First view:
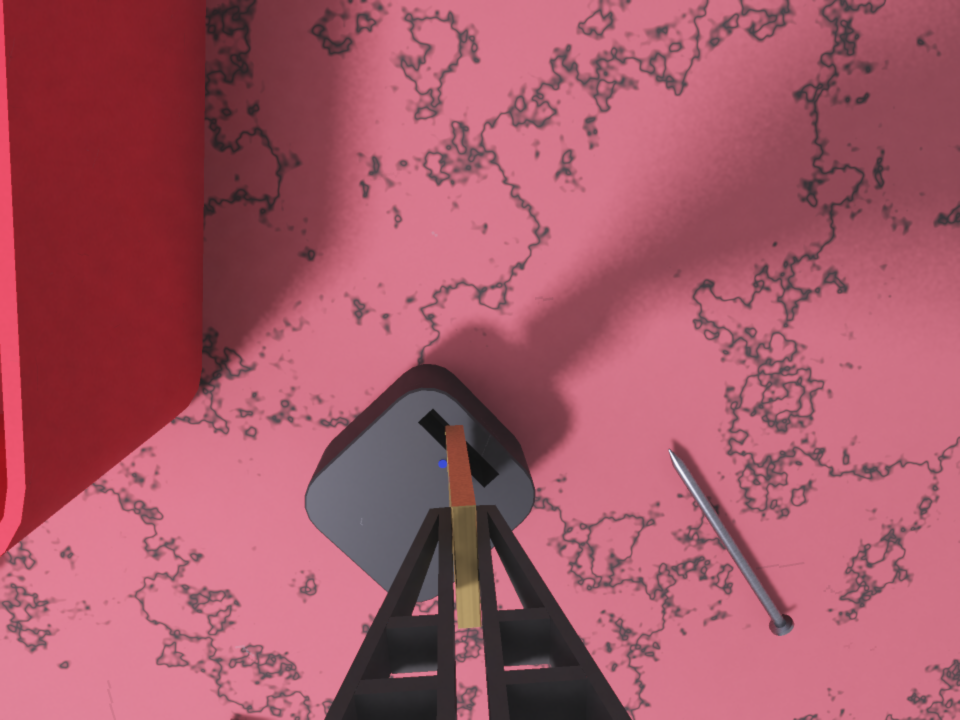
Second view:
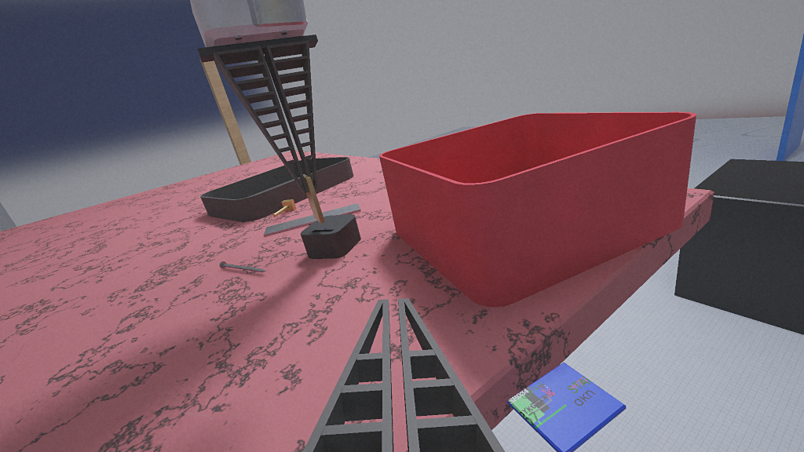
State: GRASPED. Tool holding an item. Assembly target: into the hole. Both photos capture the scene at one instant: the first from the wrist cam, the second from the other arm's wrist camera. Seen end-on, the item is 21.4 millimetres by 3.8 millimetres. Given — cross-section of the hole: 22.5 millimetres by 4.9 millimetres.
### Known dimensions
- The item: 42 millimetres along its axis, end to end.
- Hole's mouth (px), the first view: x=459, y=448
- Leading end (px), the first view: x=456, y=471
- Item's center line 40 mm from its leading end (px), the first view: x=466, y=563
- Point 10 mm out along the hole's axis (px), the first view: x=460, y=464
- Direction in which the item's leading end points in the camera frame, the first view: [-0.07, -0.21, 0.97]
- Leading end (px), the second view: x=319, y=220
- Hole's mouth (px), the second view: x=322, y=230
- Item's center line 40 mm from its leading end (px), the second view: x=305, y=178
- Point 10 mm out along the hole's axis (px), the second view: x=319, y=220
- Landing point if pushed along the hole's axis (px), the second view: x=322, y=230
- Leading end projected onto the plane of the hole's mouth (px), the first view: x=455, y=455
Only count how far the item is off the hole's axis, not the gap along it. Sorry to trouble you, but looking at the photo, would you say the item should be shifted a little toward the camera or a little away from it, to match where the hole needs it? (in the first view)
toward
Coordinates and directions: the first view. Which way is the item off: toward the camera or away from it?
Away from the camera, 2 mm.
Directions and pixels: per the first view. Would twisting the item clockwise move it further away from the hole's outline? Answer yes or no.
Yes
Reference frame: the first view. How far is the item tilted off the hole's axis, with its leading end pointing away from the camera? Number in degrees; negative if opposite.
0
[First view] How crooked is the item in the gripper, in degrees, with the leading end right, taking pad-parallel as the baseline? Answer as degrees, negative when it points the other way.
-2
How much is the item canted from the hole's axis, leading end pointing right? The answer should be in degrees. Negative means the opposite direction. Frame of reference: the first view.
-1
